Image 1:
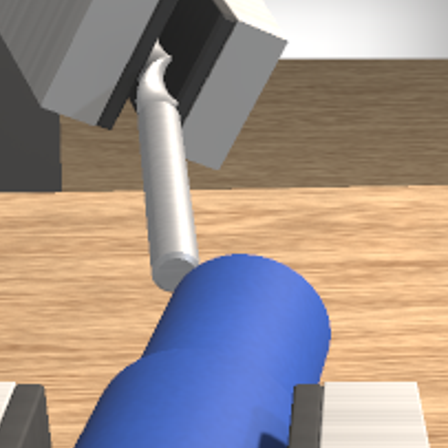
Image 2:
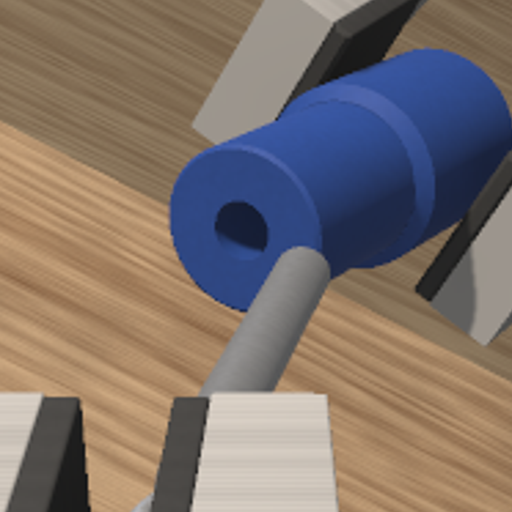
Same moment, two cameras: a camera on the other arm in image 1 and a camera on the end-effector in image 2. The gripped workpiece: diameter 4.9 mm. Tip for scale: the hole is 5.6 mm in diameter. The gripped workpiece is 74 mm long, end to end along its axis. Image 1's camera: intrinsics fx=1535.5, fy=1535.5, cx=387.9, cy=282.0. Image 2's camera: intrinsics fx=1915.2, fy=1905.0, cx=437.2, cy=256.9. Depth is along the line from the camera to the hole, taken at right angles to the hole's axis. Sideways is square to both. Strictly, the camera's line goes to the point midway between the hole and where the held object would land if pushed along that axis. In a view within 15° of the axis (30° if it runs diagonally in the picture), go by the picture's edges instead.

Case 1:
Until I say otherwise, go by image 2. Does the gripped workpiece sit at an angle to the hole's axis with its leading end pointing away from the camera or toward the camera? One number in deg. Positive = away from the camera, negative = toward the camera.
13.1

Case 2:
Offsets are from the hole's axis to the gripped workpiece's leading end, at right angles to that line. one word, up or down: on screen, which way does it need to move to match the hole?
up

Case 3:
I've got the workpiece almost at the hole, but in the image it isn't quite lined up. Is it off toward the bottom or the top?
bottom

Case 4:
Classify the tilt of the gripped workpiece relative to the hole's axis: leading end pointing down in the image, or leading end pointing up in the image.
up

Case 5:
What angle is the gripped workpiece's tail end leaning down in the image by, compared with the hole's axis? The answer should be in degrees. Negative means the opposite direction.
12.2

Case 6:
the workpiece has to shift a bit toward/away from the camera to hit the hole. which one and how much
away, 6.3 mm

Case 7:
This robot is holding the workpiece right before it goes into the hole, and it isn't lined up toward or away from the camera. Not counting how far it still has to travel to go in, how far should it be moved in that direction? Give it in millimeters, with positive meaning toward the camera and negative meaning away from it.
-6.3 mm
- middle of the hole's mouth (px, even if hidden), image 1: (249, 326)
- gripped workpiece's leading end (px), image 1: (176, 274)
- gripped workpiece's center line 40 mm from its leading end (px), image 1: (155, 91)
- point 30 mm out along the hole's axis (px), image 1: (300, 197)
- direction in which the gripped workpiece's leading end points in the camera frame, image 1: [0.17, 0.55, -0.81]
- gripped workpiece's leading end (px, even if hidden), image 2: (304, 270)
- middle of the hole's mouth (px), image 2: (241, 230)
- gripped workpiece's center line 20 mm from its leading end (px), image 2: (252, 364)
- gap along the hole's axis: 3.6 mm
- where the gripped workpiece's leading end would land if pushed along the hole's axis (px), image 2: (323, 259)
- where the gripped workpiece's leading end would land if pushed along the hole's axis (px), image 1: (167, 291)
